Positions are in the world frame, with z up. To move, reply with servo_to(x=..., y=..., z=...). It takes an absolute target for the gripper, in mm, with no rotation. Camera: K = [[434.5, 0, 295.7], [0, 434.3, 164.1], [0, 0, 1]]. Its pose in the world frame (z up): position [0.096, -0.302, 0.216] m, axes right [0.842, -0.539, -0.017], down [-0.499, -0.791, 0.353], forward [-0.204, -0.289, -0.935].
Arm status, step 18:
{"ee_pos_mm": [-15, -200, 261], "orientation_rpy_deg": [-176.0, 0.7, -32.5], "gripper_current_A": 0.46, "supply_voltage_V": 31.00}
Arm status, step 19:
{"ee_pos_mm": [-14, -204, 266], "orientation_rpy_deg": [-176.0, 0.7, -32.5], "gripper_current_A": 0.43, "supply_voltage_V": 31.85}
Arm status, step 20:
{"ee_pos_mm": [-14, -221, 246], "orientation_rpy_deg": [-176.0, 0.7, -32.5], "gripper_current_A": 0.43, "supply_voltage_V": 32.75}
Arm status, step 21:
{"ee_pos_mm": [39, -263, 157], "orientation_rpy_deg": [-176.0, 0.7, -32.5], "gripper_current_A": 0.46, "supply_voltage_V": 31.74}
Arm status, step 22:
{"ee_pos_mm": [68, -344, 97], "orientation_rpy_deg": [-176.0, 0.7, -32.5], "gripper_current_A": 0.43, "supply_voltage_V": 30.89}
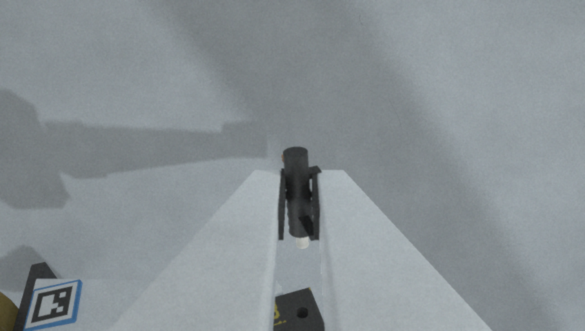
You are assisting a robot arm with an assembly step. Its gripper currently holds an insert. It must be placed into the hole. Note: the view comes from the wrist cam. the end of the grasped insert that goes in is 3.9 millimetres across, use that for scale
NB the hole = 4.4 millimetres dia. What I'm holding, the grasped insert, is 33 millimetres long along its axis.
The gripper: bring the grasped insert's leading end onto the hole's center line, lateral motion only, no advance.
servo_to(x=67, y=-346, z=103)
